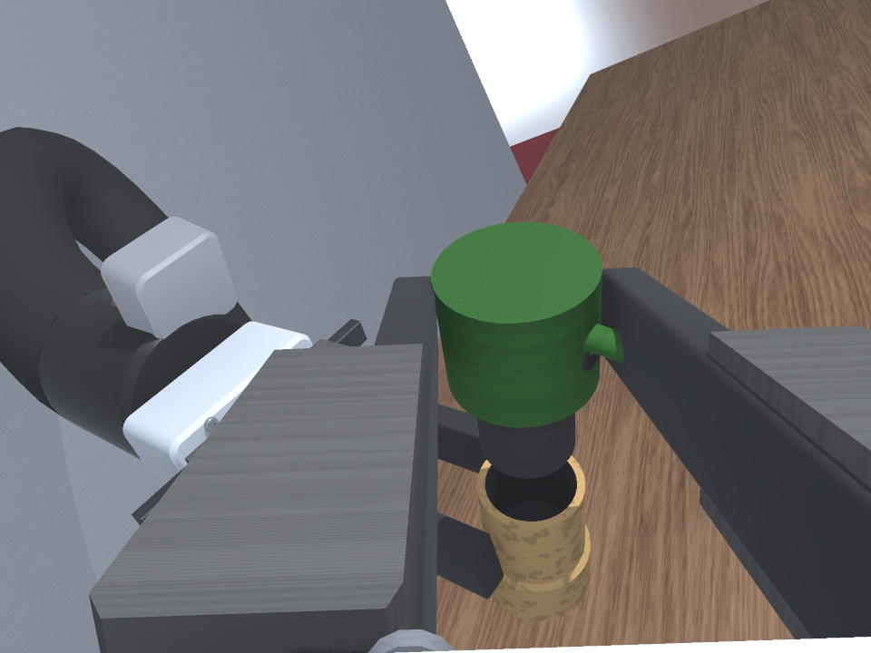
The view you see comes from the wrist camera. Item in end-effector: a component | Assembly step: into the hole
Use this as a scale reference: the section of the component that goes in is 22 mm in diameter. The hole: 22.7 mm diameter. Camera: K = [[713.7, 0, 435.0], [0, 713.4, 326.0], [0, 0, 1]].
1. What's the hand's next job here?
It's lined up and straight, so guide it straight in.
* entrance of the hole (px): (530, 482)
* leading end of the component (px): (527, 442)
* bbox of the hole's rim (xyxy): [485, 447, 576, 521]
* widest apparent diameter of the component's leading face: 89 px
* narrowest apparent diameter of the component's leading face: 68 px
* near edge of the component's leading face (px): (530, 478)
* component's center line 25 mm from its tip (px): (522, 365)
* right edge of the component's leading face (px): (572, 440)
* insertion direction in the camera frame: [0.13, 0.76, 0.64]
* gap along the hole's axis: 15 mm
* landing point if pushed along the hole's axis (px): (530, 483)
